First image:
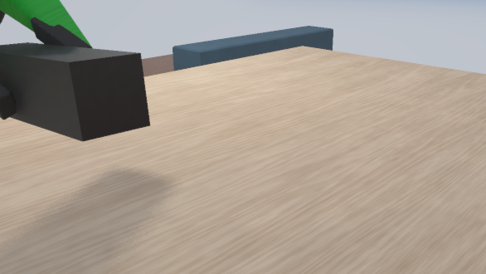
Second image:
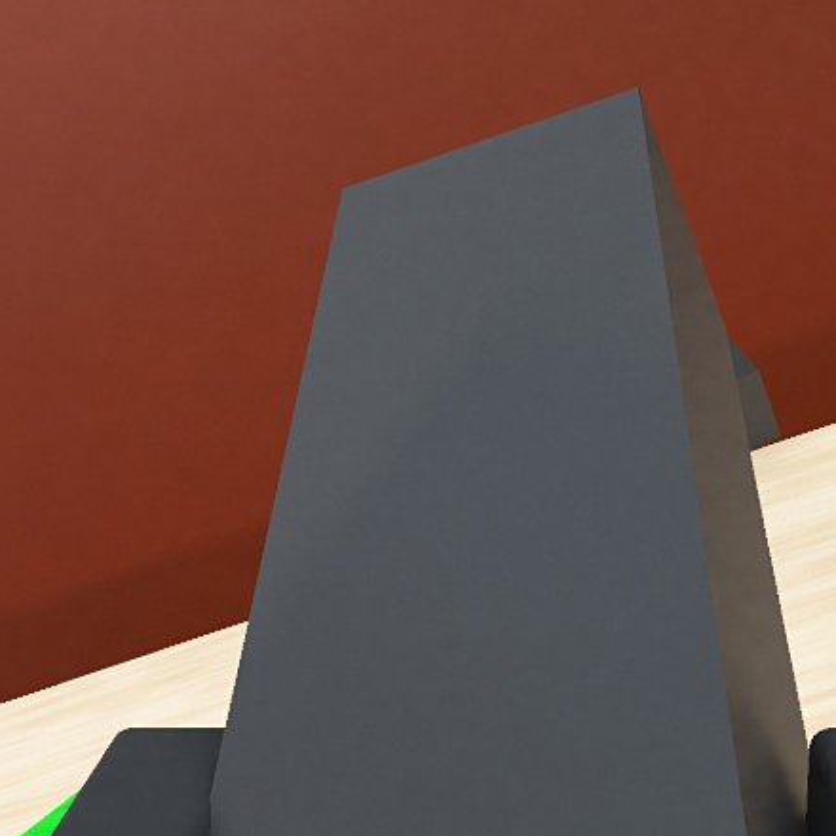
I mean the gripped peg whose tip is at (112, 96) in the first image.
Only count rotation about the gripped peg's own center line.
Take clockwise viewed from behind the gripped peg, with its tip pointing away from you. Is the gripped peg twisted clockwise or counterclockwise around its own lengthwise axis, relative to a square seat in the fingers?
counterclockwise
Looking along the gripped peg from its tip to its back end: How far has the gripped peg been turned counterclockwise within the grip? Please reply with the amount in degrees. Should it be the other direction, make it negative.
-21
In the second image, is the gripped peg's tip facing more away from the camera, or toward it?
away
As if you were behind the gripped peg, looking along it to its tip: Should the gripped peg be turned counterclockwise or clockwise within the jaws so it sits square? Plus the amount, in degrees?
21° clockwise
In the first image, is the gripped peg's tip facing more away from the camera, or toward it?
toward
